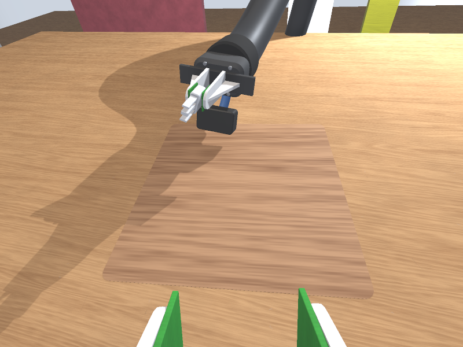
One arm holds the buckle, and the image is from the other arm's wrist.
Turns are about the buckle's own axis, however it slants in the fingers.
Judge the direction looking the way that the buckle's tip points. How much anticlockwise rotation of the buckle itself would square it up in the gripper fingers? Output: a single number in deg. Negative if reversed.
-13
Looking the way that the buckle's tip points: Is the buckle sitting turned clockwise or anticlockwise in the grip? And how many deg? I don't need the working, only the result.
13 degrees anticlockwise
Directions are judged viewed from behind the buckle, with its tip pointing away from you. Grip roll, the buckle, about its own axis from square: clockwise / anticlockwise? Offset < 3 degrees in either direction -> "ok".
Anticlockwise
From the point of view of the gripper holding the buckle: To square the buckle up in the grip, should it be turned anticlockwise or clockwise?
Clockwise
